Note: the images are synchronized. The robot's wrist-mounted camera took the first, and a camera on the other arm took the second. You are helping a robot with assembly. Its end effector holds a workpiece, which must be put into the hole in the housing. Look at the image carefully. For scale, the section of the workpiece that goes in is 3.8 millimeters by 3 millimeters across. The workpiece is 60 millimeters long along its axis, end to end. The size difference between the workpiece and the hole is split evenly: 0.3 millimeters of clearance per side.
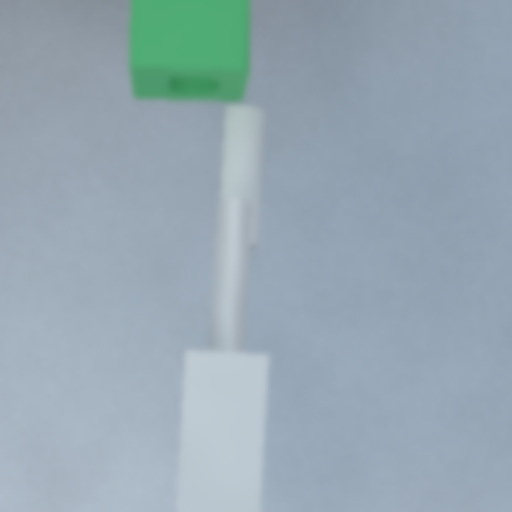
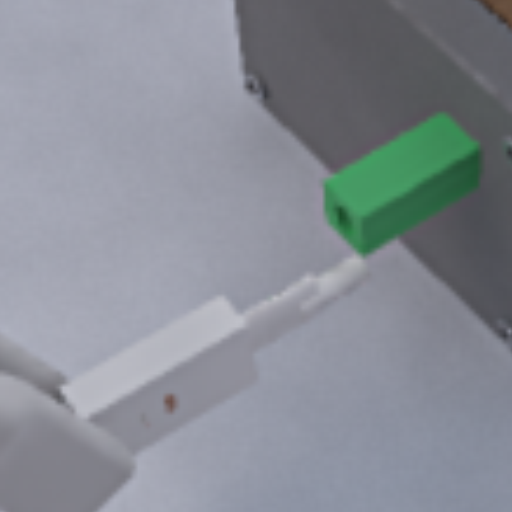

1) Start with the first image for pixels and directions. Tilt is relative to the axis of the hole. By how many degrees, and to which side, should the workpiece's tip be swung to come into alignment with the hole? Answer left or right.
2.6 degrees, left
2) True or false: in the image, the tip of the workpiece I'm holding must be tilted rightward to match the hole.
False
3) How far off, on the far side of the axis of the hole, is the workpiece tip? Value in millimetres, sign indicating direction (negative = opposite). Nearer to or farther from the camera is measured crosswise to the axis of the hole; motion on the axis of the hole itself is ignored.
6
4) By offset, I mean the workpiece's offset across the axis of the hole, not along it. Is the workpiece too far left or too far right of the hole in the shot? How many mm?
Right, 4 mm
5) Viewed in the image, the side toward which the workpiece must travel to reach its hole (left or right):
Left
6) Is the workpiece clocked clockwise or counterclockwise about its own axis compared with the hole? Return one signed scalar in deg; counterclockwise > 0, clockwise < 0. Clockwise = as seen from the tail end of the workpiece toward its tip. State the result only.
2.2
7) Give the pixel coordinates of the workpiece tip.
[240, 110]
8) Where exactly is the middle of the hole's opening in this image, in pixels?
[189, 85]
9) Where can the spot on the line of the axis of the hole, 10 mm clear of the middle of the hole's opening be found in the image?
[187, 227]
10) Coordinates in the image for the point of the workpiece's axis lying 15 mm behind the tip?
[228, 310]
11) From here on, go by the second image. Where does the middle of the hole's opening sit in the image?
[343, 219]
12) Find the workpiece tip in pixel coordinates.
[362, 267]
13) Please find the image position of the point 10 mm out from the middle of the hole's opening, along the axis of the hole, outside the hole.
[278, 258]
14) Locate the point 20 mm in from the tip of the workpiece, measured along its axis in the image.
[228, 345]
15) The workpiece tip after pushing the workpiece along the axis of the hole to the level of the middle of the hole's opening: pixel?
[363, 266]
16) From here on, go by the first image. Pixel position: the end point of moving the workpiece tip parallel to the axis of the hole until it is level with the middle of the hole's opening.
[240, 107]
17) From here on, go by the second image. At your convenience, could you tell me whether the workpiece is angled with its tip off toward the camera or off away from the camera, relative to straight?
Toward
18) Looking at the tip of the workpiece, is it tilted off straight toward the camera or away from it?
Toward
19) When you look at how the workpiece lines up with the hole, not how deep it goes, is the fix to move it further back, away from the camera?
No
